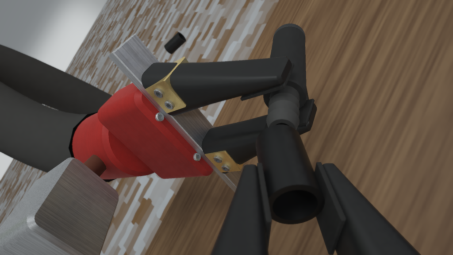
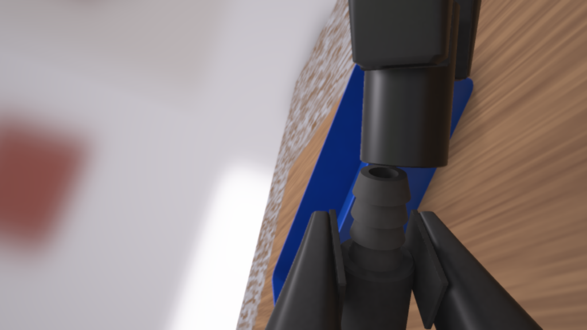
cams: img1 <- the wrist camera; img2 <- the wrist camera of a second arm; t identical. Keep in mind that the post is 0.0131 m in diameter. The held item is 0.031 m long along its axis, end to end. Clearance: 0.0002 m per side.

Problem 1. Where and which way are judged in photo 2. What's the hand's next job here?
Tilt the held item's tail end 2.7 degrees right and 13.6 degrees to the near side, pivoting on its leading end. Shift the held item 3.8 mm left and 2.1 mm to the far side. Then guide it straight on.
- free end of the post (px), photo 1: [282, 129]
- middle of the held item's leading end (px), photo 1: [278, 143]
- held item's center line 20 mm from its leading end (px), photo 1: [287, 179]
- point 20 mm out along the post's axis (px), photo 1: [279, 167]
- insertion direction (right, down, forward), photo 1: [0.20, -0.64, 0.74]
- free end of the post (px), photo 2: [383, 172]
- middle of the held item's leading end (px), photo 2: [402, 162]
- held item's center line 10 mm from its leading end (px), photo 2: [405, 115]
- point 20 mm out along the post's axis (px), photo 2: [392, 81]
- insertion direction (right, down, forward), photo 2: [-0.01, 0.94, 0.35]
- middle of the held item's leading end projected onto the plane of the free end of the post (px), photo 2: [400, 177]
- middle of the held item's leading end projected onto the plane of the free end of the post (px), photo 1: [278, 137]

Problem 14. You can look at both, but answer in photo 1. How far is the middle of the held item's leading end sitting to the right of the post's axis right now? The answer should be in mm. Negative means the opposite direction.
-1.1
